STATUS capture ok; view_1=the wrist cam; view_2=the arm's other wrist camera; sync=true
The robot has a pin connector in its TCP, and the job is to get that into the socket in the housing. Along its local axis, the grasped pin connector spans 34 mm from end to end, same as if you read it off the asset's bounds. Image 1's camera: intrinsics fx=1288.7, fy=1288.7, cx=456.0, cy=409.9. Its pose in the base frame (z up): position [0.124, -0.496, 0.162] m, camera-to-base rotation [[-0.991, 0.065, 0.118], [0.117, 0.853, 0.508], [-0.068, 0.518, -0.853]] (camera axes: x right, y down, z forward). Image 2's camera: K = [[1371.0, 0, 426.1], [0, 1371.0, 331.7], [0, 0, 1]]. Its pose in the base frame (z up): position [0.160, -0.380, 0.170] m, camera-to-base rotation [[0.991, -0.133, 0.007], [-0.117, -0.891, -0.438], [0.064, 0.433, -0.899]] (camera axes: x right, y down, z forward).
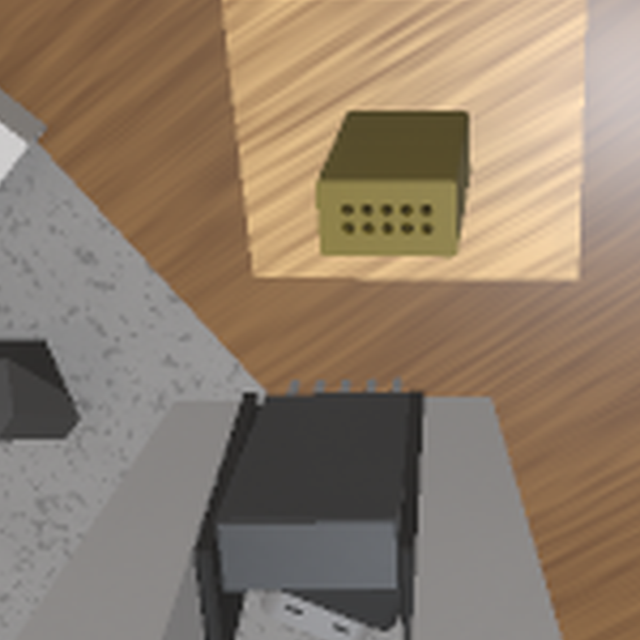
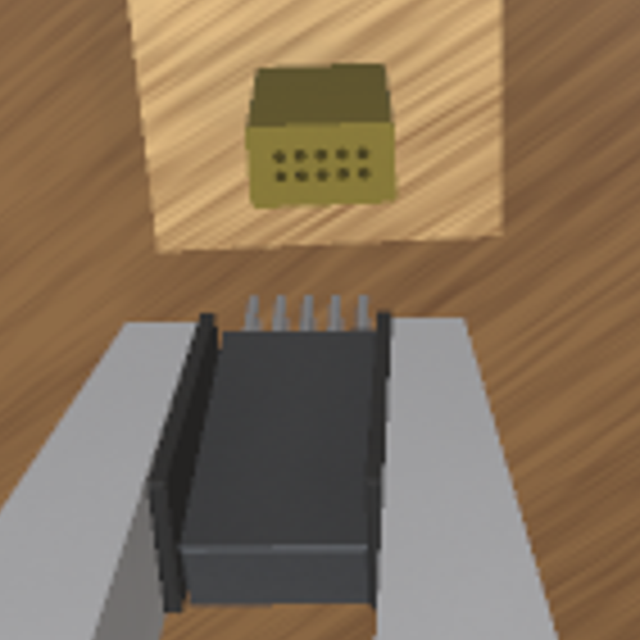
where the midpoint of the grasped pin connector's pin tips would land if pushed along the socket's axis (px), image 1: [394, 223]
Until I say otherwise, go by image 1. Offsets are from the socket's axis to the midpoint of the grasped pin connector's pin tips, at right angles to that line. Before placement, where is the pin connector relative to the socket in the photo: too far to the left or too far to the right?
It's too far to the right.
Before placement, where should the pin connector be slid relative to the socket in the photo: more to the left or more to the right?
It should be slid more to the left.
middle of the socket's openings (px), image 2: [321, 165]
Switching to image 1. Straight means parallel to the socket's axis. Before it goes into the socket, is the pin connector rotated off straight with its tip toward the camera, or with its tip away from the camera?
It's rotated with its tip away from the camera.
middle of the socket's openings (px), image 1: [387, 219]
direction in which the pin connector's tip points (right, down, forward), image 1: [0.00, -0.36, 0.93]
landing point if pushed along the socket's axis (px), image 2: [314, 161]
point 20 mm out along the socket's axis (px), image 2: [321, 225]
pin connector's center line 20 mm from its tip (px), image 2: [292, 450]
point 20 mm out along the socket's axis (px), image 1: [367, 287]
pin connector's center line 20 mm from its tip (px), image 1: [327, 477]
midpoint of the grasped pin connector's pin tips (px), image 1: [347, 395]
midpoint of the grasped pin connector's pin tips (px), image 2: [309, 310]
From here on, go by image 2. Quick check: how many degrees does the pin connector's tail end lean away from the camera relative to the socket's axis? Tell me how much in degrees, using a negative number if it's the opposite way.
10
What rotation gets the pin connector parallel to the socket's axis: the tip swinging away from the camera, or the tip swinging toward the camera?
away
